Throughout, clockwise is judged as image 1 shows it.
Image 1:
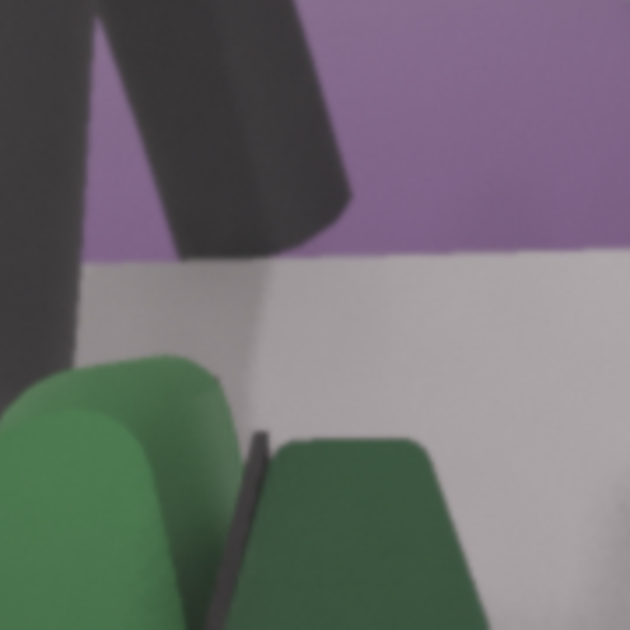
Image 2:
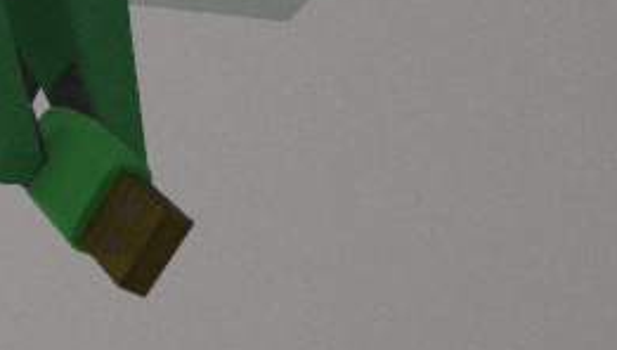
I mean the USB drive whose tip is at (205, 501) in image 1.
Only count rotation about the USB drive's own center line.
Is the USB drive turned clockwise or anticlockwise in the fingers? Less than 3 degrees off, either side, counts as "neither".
Anticlockwise
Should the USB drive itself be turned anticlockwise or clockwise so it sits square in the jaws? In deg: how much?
Clockwise, 17 degrees
